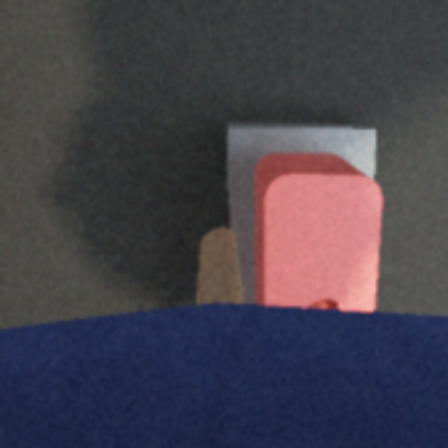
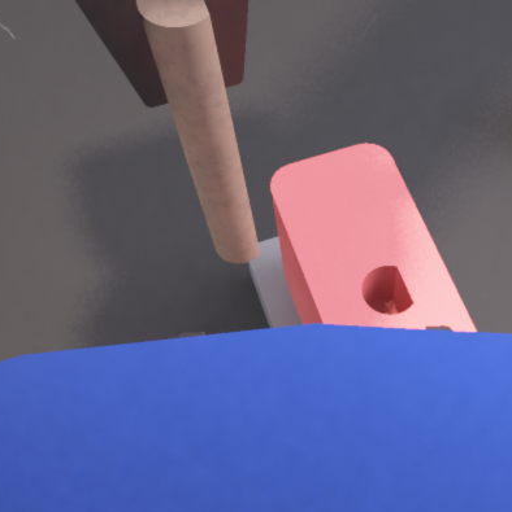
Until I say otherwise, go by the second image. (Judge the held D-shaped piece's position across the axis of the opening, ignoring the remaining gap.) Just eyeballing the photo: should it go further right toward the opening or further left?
It should go further right.
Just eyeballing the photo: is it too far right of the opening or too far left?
It's too far left.
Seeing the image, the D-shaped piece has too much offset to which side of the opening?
The left
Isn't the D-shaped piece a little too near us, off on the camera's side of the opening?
No
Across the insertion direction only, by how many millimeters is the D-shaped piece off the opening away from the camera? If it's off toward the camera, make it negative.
+13.9 mm
